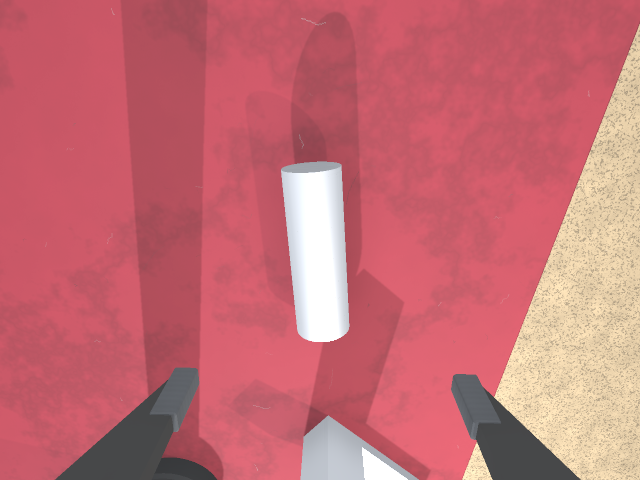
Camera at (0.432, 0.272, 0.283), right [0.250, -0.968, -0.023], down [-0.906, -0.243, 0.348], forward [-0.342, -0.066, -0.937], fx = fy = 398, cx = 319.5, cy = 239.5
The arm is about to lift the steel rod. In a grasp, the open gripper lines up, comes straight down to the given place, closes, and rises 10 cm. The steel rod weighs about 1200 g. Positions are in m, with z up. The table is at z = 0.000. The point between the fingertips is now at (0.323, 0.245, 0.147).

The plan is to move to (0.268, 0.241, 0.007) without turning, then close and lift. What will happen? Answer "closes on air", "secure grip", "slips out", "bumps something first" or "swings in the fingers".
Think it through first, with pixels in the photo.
Open fingertips: (247, 314) and (380, 317)
Their height above the table: 0.007 m
Way in: clear.
The fingers overlap it by 0.033 m from their tips.
Width at the pads: 0.039 m
Once gripped, the pads press on it head-on.
Weight: about 1200 g
Center of mass: (317, 252), 0.060 m horizontally from the middle of where it's gripped
That's more twist than the pads can resist.
Answer: swings in the fingers

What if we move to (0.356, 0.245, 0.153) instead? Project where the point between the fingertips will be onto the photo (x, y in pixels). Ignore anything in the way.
(347, 319)
